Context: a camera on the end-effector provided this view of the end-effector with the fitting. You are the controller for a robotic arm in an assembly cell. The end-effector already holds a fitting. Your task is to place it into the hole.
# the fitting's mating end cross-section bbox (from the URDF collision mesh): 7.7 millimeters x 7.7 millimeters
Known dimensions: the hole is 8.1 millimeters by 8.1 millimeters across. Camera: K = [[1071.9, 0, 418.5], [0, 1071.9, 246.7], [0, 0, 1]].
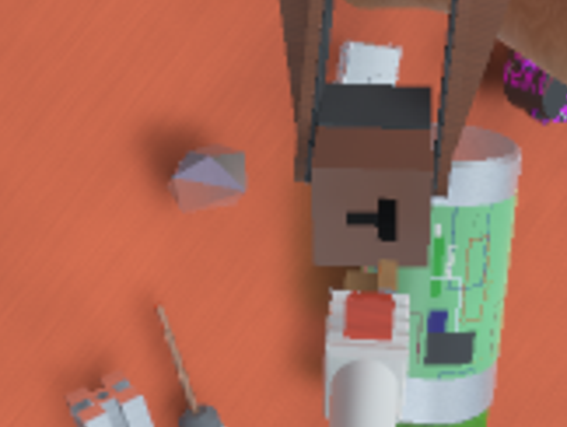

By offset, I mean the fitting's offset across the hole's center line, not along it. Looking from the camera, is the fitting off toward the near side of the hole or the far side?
Far side
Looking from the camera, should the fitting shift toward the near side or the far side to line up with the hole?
Near side
